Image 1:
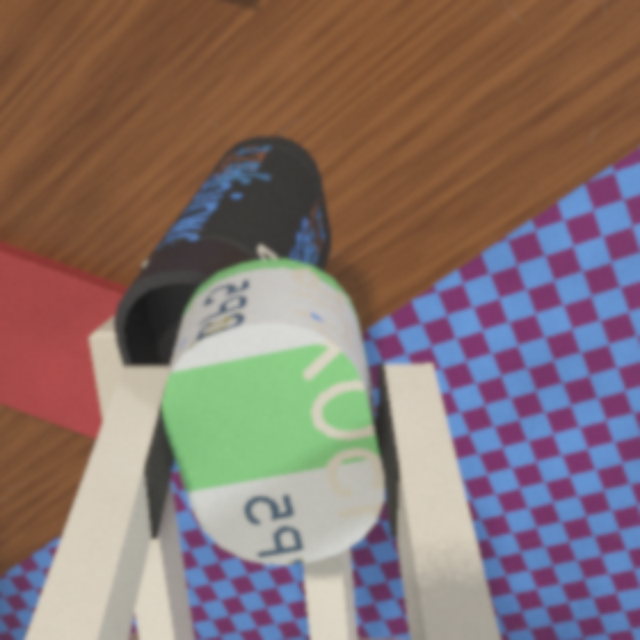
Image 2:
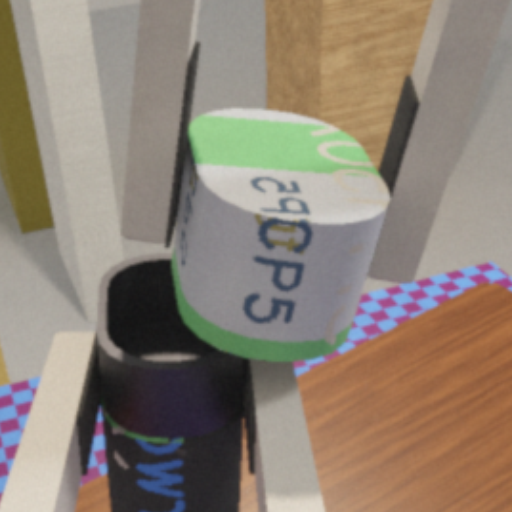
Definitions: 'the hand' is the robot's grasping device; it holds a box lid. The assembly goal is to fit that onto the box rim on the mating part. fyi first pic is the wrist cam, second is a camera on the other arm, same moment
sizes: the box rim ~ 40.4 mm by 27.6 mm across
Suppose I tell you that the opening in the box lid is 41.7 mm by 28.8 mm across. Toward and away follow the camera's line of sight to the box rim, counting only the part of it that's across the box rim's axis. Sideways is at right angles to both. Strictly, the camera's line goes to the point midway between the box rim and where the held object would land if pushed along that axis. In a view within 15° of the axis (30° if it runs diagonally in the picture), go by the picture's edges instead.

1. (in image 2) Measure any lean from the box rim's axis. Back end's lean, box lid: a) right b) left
a
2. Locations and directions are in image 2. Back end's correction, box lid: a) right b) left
b
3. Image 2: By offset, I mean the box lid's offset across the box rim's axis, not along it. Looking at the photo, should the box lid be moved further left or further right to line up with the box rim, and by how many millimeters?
Further left, 16.8 mm
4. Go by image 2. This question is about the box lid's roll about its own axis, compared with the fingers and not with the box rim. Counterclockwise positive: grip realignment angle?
-12°
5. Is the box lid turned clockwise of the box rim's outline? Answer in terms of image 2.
No.
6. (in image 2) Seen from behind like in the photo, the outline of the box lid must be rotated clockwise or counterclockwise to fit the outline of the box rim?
clockwise
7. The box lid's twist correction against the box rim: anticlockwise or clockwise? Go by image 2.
The twist correction is clockwise.
